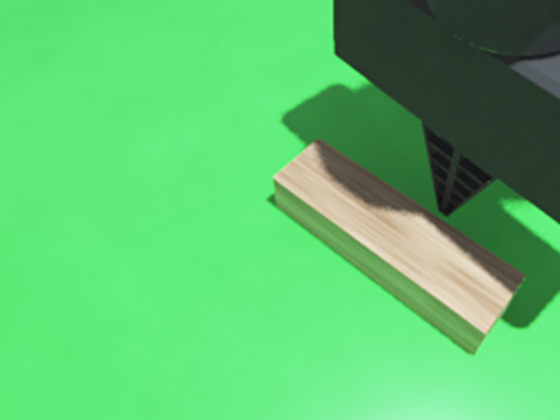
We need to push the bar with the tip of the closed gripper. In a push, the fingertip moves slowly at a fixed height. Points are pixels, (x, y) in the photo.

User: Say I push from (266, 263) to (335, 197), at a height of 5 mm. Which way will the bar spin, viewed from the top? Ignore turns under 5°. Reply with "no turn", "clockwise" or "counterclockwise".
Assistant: clockwise
